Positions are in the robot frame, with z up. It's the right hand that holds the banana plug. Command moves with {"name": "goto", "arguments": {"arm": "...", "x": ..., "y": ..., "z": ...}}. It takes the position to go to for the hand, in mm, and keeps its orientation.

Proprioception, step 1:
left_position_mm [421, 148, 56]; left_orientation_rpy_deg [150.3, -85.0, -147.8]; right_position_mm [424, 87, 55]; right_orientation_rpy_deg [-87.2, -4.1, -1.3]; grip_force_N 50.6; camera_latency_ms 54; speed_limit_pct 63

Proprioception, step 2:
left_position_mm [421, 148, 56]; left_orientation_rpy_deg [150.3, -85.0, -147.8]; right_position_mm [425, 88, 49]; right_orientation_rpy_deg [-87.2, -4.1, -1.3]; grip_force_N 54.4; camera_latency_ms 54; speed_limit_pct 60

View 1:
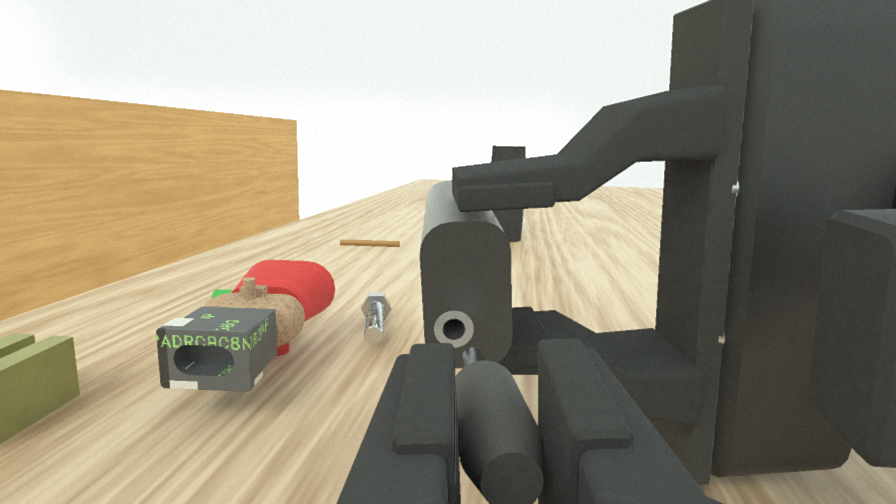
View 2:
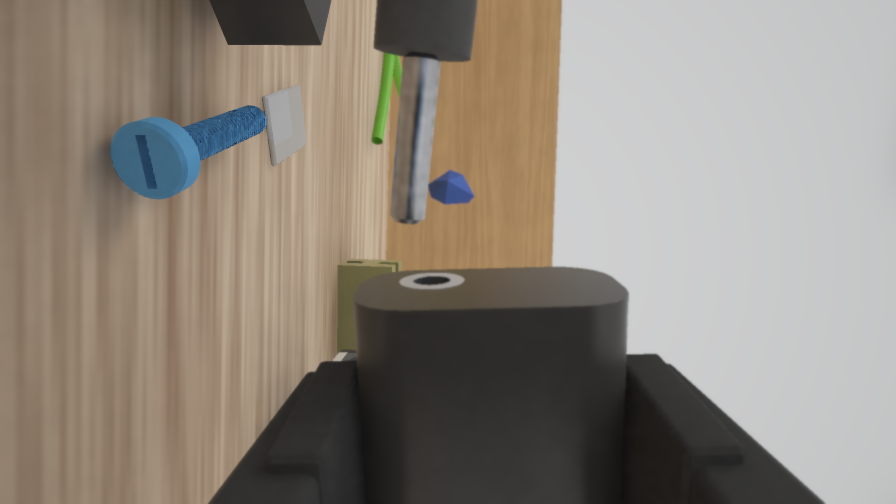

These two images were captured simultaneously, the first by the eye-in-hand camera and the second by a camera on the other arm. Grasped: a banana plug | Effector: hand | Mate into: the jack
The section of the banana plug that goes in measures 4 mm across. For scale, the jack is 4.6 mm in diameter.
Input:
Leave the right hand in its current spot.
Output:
{"name": "goto", "arguments": {"arm": "right", "x": 425, "y": 88, "z": 49}}
